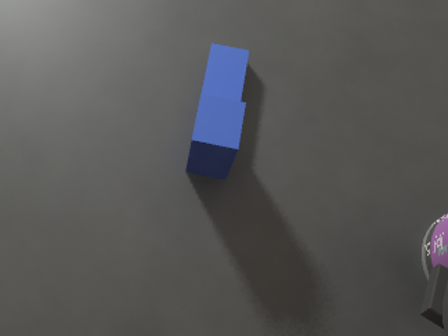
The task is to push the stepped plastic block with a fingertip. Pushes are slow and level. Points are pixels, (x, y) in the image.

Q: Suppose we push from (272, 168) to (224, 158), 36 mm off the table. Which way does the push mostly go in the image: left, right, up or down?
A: left

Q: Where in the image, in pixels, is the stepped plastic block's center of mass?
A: (217, 120)

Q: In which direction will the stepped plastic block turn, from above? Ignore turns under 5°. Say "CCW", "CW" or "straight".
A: CW
